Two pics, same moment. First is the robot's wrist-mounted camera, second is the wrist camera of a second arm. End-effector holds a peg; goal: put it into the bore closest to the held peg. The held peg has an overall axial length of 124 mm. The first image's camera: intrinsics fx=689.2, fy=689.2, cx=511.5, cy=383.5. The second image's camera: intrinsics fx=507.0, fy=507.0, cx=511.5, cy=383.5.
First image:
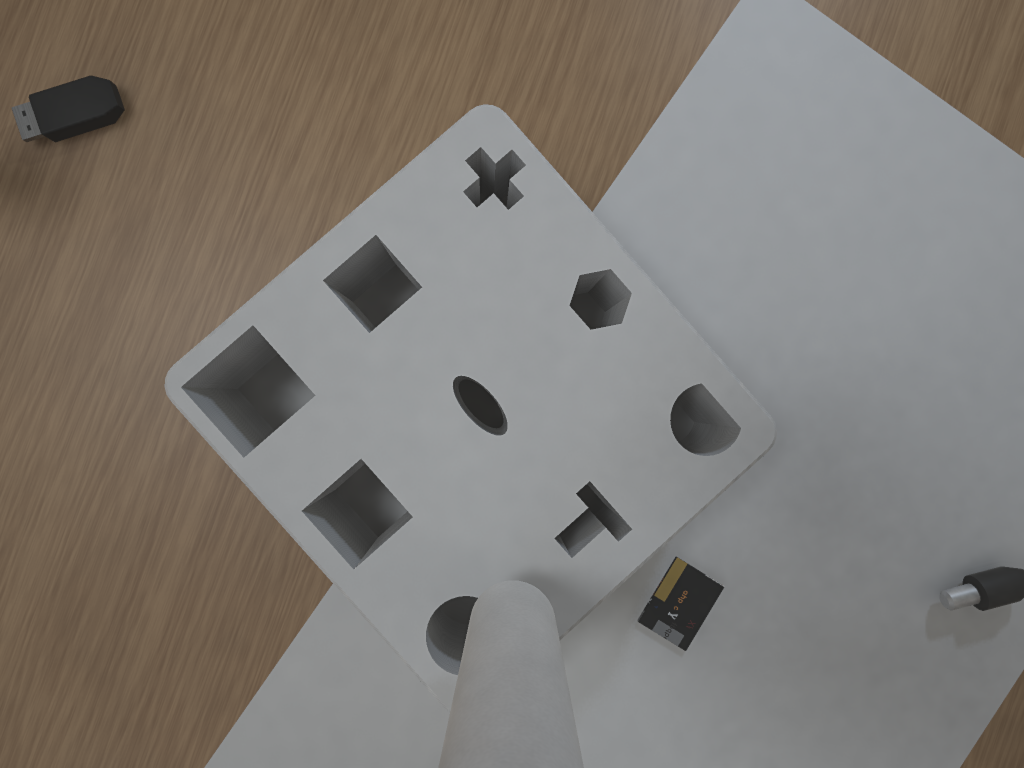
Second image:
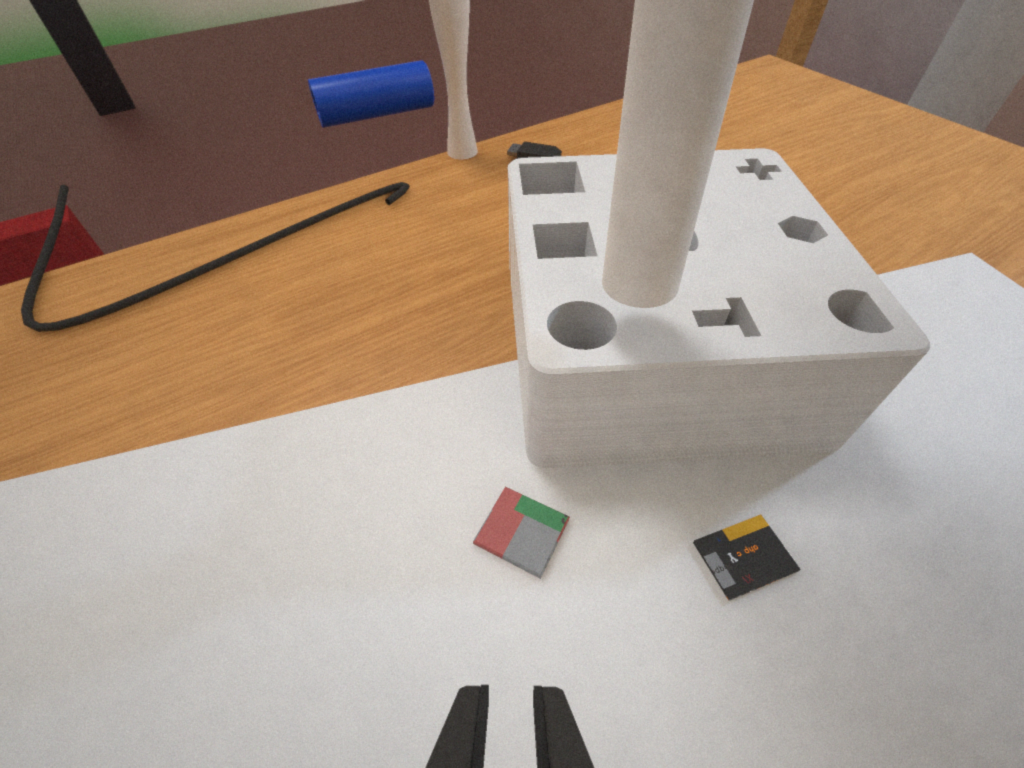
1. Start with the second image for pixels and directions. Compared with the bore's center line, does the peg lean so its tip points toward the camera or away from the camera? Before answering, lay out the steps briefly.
If it were straight, the peg would be seen about 52° from end-on
It's seen about 54° from end-on
Its rear end leans 54 - 52 = 2° away from the camera, so its tip points toward the camera
Answer: Toward

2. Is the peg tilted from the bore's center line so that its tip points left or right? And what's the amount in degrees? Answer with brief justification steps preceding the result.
Tip at (639, 283)
50 mm back along its center line: (668, 131)
If it were straight, that would be at (674, 134)
The difference has a component of 6.5 px left
At about 3.86 px/mm, that's 6.5 / 3.86 = 1.7 mm
Its rear end leans asin(1.7 / 50) = 2° that way, so its tip points right
Answer: 2° right

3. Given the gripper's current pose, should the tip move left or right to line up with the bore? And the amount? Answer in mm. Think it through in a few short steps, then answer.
Tip at (639, 283), bore at (581, 324)
Gap along the axis ≈ 19.7 mm
Pushed straight in, it lands at (630, 325)
Its miss has a component of 47.9 px right
Scale that way ≈ 2.73 px/mm
Offset = 47.9 / 2.73 = 17.5 mm
Answer: 17.5 mm left
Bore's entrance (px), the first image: (465, 635)
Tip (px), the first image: (512, 623)
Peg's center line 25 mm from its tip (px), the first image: (512, 653)
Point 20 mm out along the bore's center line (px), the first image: (463, 659)
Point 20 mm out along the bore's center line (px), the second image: (587, 281)
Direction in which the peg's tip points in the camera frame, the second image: [0.04, 0.67, 0.75]
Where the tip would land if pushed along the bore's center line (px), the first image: (510, 603)
